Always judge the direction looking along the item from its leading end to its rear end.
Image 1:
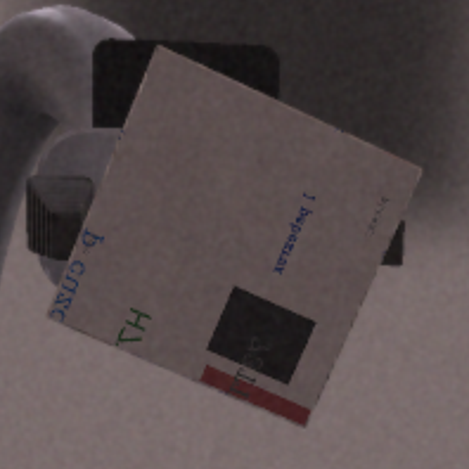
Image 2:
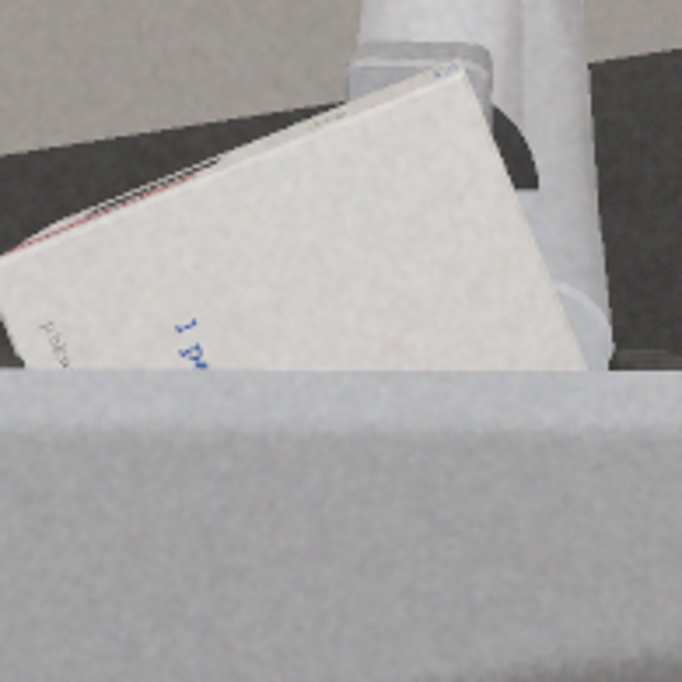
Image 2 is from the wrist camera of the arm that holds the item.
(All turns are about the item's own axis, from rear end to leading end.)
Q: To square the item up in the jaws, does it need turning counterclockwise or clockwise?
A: Counterclockwise
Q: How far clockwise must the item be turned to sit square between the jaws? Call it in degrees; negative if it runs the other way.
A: -23
